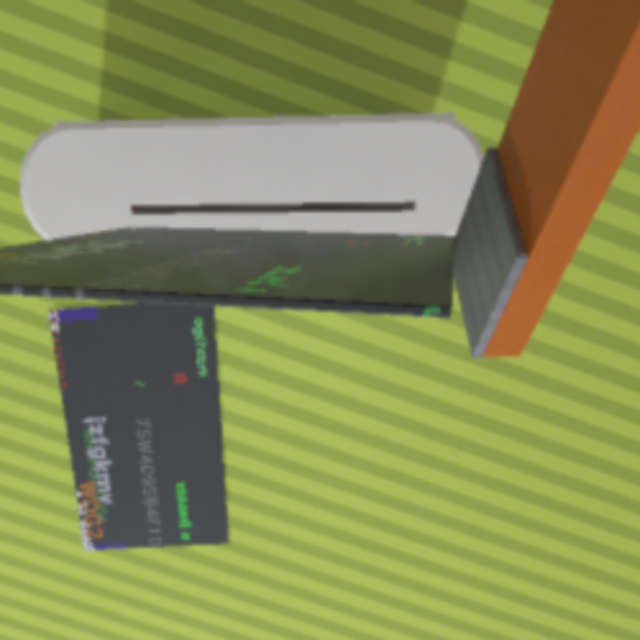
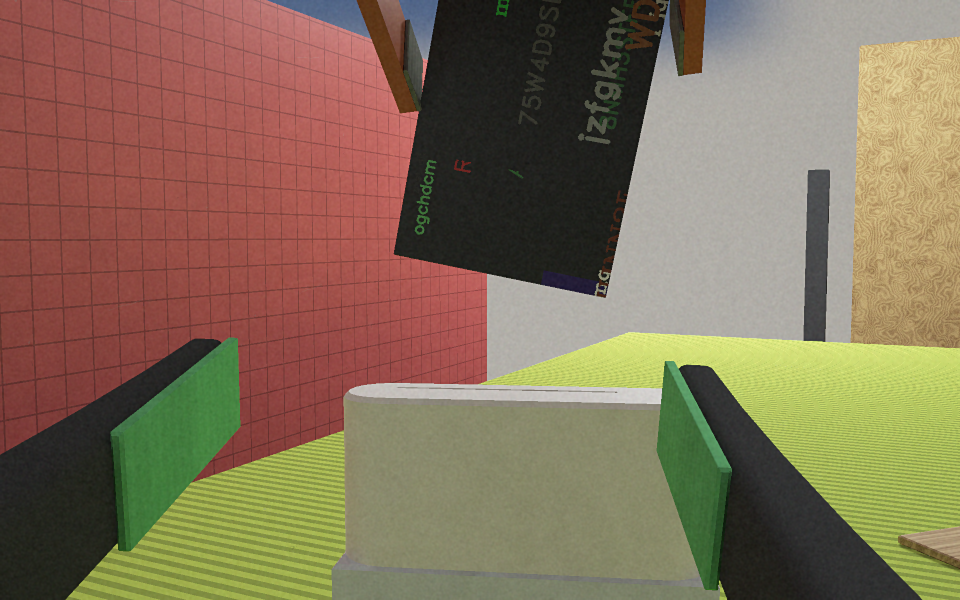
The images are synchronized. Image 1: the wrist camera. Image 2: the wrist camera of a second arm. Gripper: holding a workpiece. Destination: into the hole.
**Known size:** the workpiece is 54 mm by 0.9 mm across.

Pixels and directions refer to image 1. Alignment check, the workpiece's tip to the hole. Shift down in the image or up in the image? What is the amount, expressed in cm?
up, 0.18 cm
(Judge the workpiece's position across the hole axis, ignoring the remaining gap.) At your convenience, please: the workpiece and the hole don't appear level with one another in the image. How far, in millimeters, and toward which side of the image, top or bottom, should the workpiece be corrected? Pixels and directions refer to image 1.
Toward the top, 1.8 mm
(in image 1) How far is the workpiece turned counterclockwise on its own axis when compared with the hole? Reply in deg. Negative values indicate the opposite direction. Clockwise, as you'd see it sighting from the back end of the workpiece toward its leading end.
-1
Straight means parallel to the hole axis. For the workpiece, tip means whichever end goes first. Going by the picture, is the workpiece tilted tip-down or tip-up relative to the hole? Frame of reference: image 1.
tip-down
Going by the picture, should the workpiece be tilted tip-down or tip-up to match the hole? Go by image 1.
tip-up
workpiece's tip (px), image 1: [284, 233]
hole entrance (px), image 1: [271, 208]
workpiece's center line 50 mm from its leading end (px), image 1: [211, 258]
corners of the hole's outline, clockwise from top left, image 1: [133, 204], [413, 201], [412, 211], [134, 214]
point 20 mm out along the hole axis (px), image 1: [272, 217]
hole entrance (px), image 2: [505, 389]
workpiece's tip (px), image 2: [498, 276]
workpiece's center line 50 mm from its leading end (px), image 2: [537, 72]
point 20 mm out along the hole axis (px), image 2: [505, 309]
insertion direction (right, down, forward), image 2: [0.00, 1.00, 0.07]
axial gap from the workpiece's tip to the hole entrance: 2.82 cm
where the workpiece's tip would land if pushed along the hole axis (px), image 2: [498, 388]
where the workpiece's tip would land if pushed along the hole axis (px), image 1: [281, 218]
